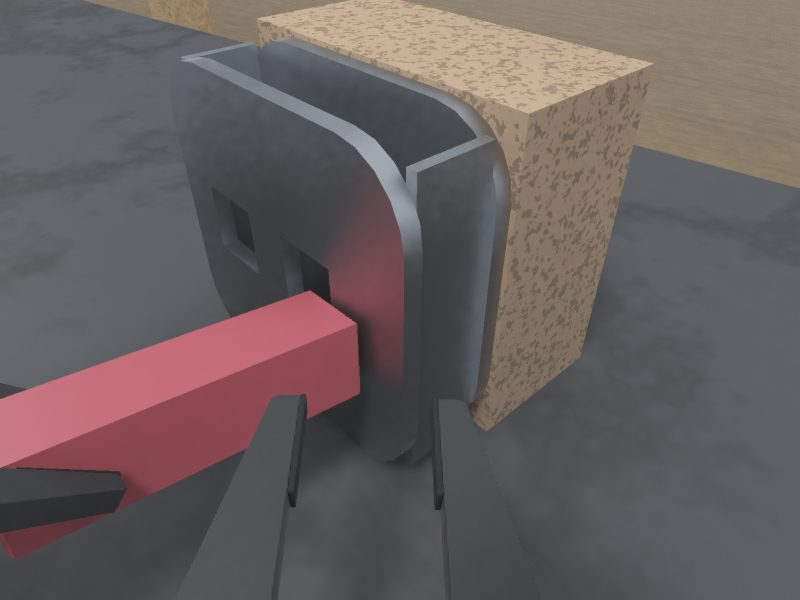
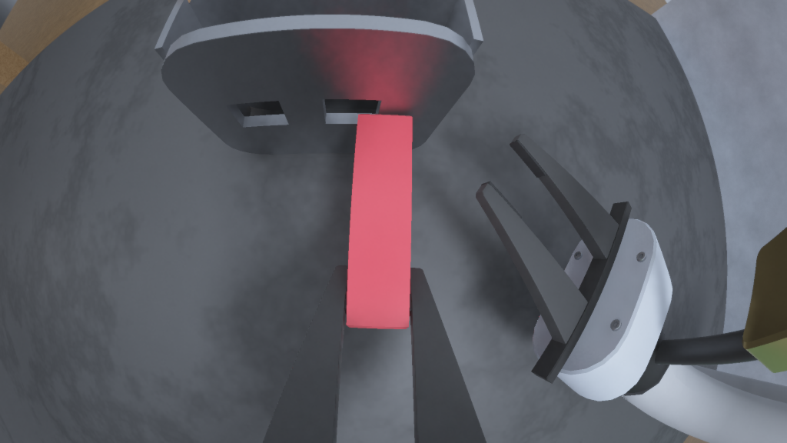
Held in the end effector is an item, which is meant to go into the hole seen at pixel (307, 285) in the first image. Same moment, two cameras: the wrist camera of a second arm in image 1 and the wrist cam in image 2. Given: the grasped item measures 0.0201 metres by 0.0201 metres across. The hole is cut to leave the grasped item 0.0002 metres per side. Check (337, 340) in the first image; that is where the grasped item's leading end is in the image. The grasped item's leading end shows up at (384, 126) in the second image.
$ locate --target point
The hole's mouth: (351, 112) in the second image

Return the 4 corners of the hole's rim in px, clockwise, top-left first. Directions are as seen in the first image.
(279, 235), (328, 269), (334, 335), (289, 298)

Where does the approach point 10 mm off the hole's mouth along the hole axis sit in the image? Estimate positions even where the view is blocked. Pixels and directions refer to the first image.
(273, 301)

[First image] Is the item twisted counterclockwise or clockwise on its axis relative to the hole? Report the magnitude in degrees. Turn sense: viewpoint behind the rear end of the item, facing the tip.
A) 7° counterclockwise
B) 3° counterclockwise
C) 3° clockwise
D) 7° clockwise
A

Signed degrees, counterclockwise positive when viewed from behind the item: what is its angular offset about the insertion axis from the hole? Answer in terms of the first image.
+7

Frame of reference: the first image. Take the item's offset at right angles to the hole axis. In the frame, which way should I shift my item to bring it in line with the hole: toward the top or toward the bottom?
top

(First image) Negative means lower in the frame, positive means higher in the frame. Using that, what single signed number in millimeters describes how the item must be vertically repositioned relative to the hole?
+15.6 mm

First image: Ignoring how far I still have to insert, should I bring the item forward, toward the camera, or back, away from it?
I should bring it back.

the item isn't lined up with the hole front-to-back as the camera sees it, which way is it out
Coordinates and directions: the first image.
forward, toward the camera

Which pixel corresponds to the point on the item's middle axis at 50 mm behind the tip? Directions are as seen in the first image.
(130, 426)

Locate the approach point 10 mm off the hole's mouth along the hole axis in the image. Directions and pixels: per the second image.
(350, 136)

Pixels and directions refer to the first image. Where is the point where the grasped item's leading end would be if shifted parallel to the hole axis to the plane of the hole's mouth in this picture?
(342, 337)

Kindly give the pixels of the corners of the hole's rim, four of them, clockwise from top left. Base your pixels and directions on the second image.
(322, 99), (381, 100), (375, 124), (325, 123)

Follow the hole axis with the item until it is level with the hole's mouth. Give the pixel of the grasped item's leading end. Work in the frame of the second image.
(384, 122)

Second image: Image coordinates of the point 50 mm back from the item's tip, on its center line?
(379, 251)
